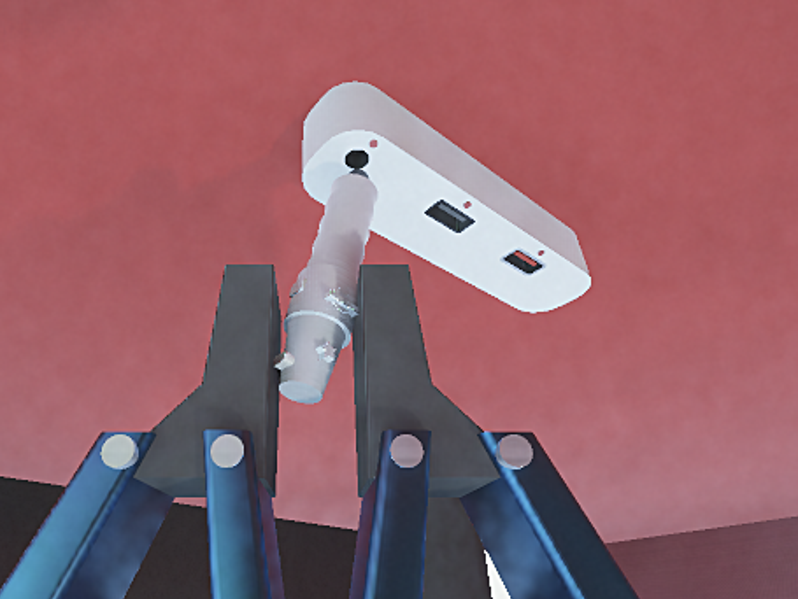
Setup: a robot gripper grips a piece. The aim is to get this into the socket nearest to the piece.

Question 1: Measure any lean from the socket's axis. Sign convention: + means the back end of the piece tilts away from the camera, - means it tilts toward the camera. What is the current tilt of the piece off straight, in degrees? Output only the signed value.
-5
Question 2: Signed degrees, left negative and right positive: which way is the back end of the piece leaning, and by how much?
-12°
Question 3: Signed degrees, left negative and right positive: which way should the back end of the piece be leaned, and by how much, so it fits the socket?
+12°
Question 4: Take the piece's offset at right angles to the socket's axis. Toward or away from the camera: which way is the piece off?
Away from the camera
